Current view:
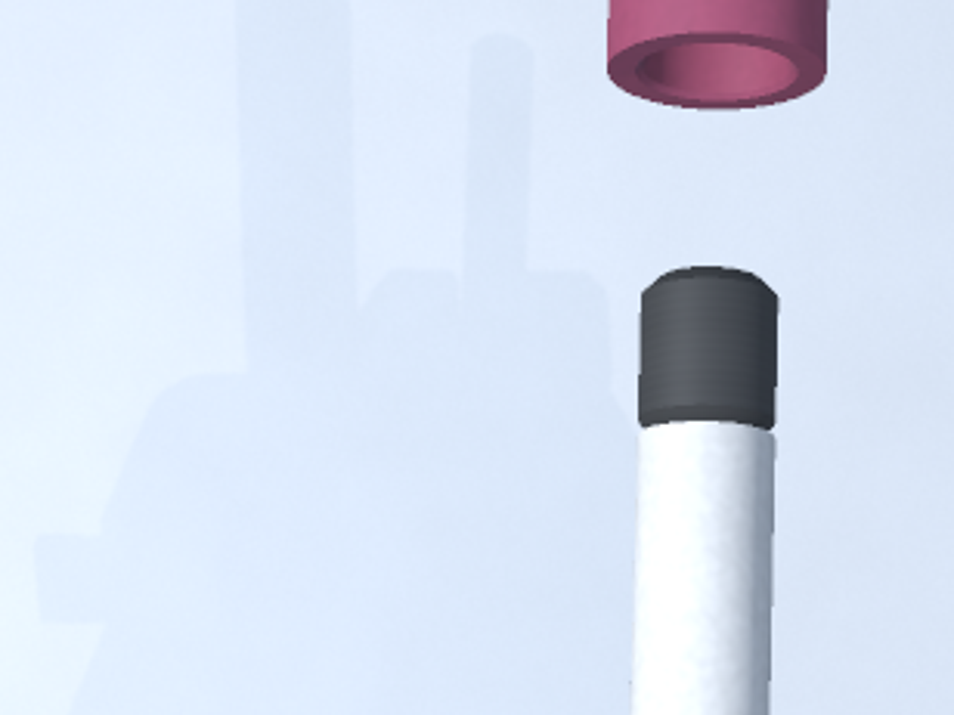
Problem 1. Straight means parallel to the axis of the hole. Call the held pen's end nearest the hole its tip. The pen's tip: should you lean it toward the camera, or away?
toward

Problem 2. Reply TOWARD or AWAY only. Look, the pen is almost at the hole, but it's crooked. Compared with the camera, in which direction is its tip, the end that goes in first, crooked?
AWAY

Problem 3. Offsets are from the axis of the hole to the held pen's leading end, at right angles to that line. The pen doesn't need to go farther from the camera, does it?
No, it doesn't.

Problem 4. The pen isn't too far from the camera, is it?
Yes, it is.

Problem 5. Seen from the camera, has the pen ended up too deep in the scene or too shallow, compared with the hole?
Too deep
